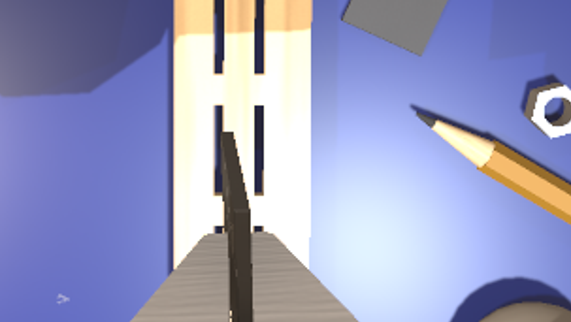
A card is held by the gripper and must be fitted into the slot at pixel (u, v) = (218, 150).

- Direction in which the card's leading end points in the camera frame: [-0.04, -0.18, 0.98]
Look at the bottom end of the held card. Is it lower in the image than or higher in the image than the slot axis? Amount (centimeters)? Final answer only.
1.0 cm higher
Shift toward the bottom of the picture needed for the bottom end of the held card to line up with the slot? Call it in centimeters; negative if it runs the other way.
1.0
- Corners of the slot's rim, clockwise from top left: [213, 104], [223, 105], [223, 195], [213, 195]
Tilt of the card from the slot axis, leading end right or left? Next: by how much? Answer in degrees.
3.6 degrees left
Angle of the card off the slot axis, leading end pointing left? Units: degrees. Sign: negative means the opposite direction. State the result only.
3.6
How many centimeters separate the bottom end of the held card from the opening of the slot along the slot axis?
Can't tell exactly when looking along the axis: about 8 to 10.4 cm. A side view would help.
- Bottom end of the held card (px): [229, 201]
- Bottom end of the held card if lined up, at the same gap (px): [212, 258]
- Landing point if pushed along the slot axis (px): [229, 114]
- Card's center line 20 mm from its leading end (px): [238, 256]
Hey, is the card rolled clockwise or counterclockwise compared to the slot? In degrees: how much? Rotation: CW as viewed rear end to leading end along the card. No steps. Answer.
2.3 degrees counterclockwise
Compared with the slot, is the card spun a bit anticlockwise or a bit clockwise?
anticlockwise
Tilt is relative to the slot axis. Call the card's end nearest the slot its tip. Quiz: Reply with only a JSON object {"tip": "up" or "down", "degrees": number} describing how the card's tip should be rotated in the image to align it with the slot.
{"tip": "down", "degrees": 7.4}
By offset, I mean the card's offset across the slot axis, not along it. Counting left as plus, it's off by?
-3 mm
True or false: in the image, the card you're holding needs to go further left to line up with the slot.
True
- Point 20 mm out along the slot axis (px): [217, 167]
